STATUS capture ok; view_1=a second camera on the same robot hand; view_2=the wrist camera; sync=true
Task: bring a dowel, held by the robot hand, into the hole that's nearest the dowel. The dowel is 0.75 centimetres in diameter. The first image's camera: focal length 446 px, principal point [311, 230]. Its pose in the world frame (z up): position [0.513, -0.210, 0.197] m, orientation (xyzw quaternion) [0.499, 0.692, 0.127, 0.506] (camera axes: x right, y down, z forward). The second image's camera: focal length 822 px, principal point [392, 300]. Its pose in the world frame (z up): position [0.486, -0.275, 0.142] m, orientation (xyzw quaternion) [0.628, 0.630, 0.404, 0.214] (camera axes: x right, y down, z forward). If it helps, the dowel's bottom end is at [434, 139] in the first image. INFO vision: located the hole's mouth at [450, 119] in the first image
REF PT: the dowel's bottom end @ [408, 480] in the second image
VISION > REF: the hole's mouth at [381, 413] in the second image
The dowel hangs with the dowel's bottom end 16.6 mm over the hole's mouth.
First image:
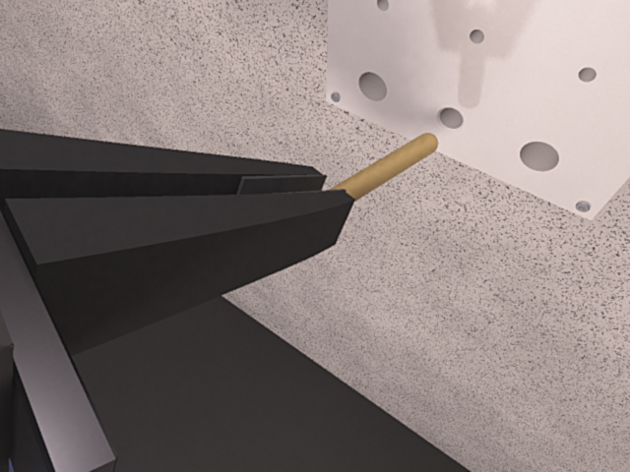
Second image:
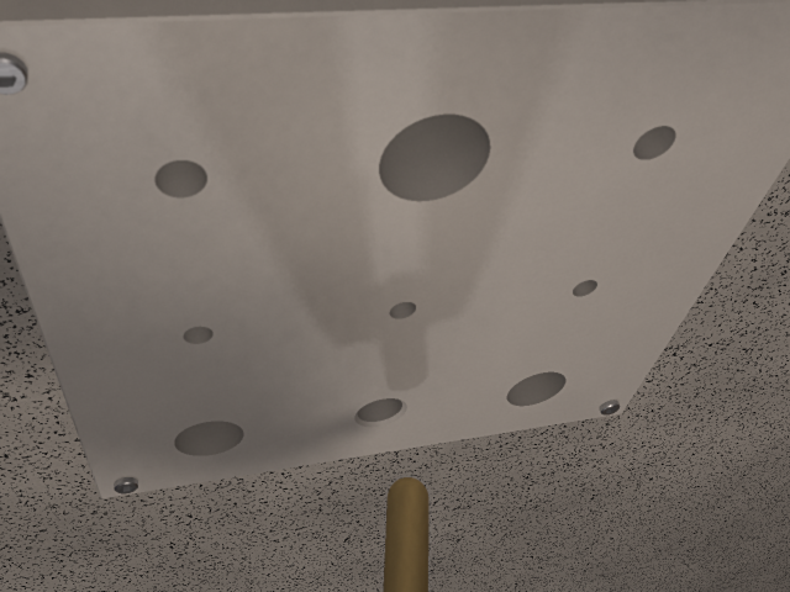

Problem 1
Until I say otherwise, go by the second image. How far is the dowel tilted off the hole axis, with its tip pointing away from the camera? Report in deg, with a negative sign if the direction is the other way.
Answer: +7
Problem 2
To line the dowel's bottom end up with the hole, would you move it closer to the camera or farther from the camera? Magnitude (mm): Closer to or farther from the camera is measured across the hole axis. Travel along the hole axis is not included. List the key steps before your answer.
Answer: The second image: tip at [408, 480], hole at [381, 413]
The first image: tip at [434, 139], hole at [450, 119]
Let g be the gap along the axis, d the offset away from the second image's camera, and s the offset to the right in the second image
s ≈ 1.7 mm
In the second image it looks 13.0 mm out along the axis: 0.88 g + 0.47 d = 13.0
In the first image it looks -0.2 mm across the axis (right is positive): 0.49 d + 0.87 s = -0.2
Solving: g = 16.6 mm, d = -3.4 mm
So: 3.4 mm farther
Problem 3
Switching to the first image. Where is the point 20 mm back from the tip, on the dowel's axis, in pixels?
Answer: [393, 164]
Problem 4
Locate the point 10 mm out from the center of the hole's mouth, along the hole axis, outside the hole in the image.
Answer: [438, 135]
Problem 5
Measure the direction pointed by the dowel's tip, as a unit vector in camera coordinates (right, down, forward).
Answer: [0.78, -0.49, 0.39]
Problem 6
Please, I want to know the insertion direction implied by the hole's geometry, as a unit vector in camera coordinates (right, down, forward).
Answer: [0.57, -0.68, 0.46]
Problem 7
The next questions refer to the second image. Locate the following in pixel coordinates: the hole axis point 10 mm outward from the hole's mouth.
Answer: [393, 458]
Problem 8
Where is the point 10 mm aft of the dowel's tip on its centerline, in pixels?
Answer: [407, 531]
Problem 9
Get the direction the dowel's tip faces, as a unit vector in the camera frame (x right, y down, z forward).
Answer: [0.03, -0.74, 0.67]
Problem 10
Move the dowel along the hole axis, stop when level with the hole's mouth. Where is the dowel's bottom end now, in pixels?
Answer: [387, 402]
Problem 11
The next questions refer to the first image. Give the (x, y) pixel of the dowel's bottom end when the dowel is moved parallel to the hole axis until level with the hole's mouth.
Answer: [454, 112]
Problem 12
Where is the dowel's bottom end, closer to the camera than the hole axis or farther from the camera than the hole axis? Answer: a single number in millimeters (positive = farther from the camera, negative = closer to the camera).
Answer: -3.8
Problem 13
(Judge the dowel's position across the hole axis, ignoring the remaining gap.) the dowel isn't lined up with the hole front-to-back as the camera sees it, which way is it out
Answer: forward, toward the camera
